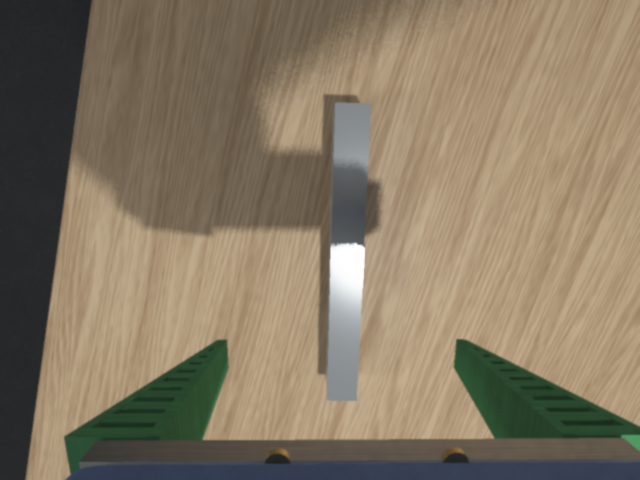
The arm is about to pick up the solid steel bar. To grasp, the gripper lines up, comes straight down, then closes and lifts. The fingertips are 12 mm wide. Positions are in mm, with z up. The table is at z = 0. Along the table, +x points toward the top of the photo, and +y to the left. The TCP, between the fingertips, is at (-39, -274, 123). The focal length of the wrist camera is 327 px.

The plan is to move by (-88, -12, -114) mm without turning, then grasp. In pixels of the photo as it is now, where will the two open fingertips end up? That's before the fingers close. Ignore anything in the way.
(289, 378) and (399, 377)

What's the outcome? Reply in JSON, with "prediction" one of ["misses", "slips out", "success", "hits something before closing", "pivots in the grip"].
{"prediction": "pivots in the grip"}

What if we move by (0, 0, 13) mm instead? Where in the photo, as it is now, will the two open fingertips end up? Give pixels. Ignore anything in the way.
(217, 375) and (471, 375)

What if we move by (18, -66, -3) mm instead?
(407, 305) and (632, 305)
